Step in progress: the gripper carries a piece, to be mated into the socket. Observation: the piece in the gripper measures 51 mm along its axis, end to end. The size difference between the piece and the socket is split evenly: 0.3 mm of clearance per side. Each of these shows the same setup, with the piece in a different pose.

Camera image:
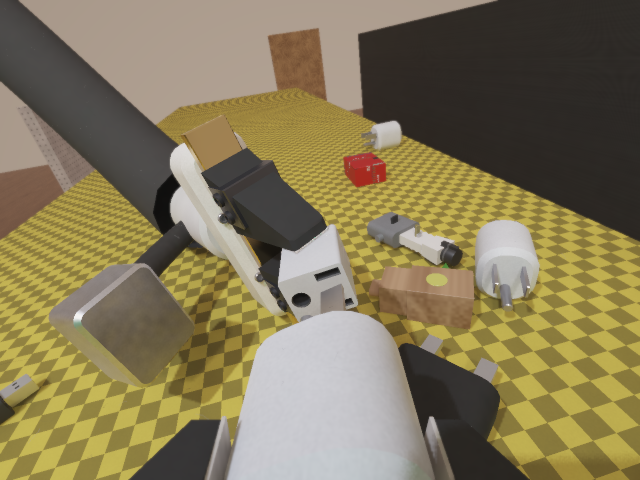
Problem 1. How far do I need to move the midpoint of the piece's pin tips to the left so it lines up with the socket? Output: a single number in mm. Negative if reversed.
+1.8
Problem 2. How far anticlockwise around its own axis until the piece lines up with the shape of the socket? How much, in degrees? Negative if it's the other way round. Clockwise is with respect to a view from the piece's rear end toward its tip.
-7
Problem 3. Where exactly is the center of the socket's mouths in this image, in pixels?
[318, 294]

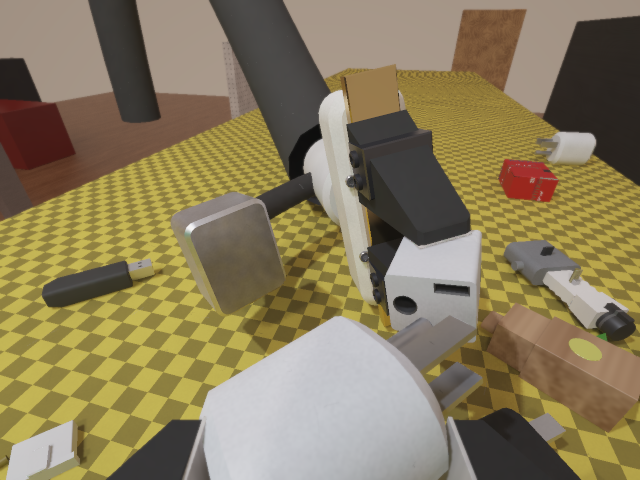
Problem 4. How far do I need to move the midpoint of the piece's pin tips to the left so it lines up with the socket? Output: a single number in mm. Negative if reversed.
+5.1
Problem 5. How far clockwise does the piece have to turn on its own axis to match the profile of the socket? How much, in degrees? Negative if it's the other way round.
+7
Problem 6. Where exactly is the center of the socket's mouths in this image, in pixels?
[429, 308]

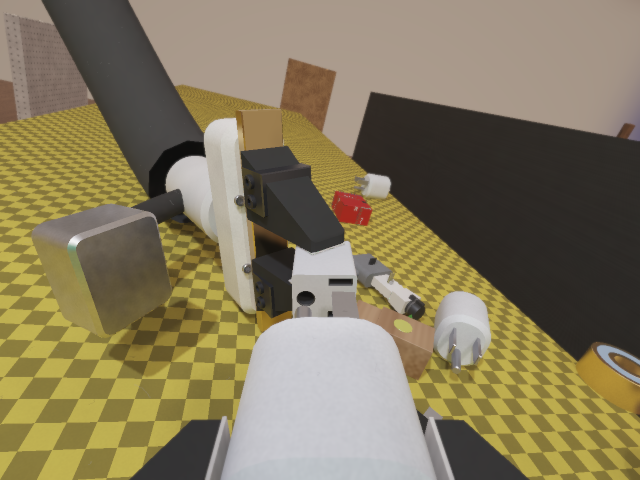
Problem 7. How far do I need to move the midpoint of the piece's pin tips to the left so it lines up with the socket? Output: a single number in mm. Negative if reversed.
-0.1
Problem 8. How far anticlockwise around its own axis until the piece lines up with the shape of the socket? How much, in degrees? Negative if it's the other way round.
0
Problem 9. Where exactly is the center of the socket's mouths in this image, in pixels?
[324, 298]
